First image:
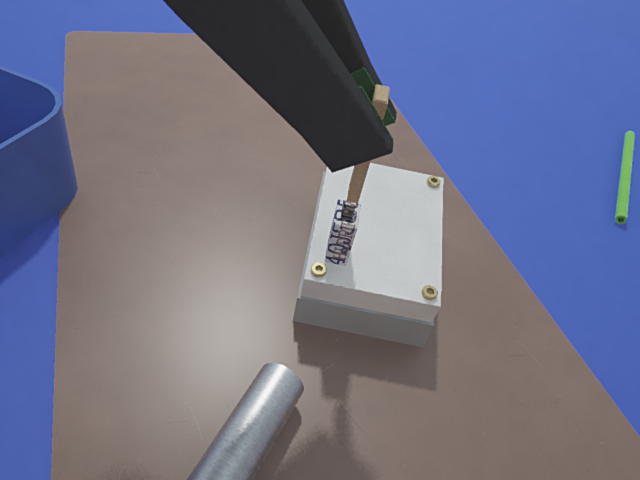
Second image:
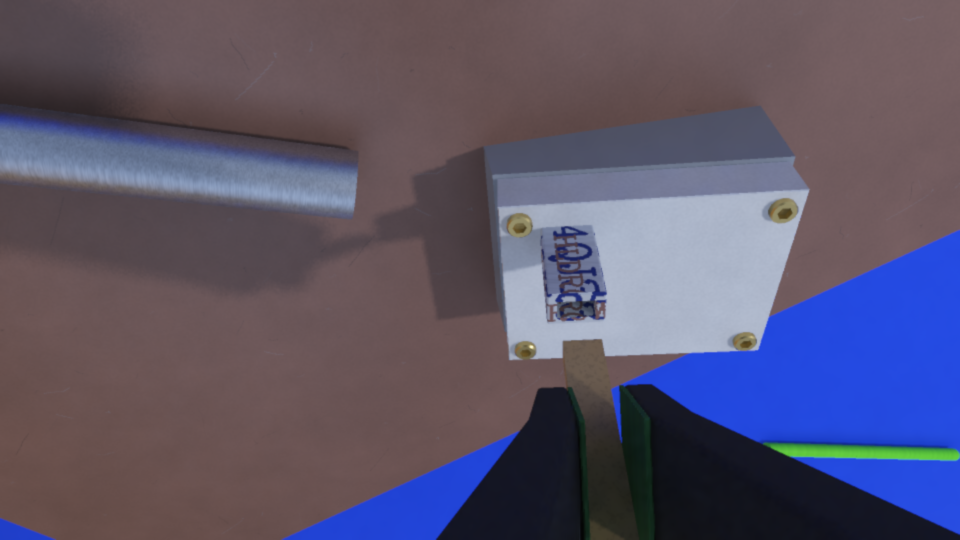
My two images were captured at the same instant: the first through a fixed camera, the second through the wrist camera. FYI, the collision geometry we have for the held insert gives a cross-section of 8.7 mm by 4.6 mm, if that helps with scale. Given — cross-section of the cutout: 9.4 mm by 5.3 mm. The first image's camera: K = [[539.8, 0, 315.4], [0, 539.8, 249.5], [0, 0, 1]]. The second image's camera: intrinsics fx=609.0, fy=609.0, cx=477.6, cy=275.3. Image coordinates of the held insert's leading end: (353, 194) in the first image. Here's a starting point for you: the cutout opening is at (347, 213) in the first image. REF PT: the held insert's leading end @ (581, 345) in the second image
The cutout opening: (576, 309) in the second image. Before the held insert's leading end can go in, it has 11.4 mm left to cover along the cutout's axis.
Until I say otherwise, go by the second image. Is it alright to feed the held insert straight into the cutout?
Yes. It's lined up and straight, so guide it straight in.
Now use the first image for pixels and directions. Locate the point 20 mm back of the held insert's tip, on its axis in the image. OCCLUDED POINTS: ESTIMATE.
(363, 157)
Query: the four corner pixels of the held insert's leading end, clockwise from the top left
(350, 186), (358, 188), (356, 202), (347, 200)
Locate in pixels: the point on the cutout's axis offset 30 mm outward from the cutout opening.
(362, 160)
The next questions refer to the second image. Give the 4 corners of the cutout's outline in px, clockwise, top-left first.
(556, 302), (596, 300), (595, 316), (556, 318)
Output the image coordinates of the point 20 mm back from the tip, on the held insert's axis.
(592, 419)
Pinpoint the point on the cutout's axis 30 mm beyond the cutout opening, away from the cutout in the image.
(591, 412)
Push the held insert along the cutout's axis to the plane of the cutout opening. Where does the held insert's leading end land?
(576, 309)
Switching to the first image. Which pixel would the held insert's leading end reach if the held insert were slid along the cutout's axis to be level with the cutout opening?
(348, 213)
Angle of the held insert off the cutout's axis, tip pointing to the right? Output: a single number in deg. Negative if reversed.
0
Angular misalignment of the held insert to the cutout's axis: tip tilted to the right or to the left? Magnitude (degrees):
0°
